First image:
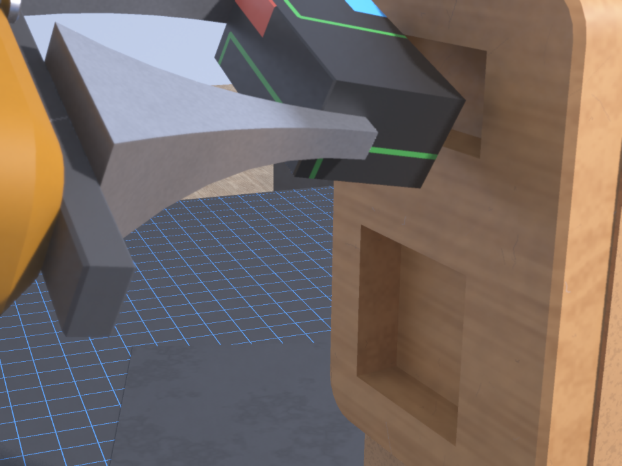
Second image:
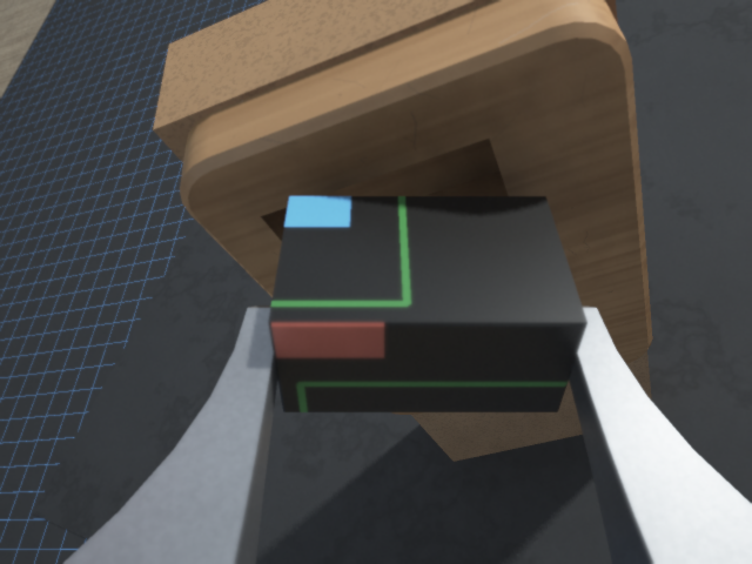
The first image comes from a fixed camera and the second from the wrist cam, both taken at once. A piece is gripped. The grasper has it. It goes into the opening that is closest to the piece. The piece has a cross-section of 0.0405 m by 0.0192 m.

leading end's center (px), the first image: x=393, y=87
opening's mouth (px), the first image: x=416, y=88
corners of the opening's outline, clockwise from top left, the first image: x=361, y=26, x=486, y=50, x=480, y=158, x=359, y=118
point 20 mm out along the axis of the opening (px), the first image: x=332, y=96
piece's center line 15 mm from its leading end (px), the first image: x=328, y=77
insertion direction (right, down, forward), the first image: [0.86, -0.15, 0.49]
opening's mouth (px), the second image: x=390, y=215
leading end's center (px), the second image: x=415, y=241
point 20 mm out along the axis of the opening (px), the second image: x=401, y=307
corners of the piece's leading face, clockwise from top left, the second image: x=289, y=194, x=545, y=194, x=525, y=282, x=299, y=282
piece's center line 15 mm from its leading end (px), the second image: x=419, y=304
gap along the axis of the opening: 8.8 mm
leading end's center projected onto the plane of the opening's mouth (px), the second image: x=409, y=203
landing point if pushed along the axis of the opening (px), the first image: x=429, y=83

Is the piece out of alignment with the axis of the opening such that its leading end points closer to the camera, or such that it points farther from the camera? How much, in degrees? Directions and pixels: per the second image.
11° farther

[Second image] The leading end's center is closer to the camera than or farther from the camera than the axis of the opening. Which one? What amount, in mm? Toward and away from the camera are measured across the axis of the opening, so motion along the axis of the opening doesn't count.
2.5 mm closer

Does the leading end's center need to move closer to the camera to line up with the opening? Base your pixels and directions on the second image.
no

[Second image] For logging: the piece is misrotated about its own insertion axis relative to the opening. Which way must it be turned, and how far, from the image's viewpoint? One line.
counterclockwise 22 degrees

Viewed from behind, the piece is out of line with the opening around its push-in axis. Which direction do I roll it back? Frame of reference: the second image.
Counterclockwise

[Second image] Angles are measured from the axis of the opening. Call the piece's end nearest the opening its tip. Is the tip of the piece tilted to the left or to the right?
The tip is tilted to the right.

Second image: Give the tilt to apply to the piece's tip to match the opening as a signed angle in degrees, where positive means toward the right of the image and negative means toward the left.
-3°

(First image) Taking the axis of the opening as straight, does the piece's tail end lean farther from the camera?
no
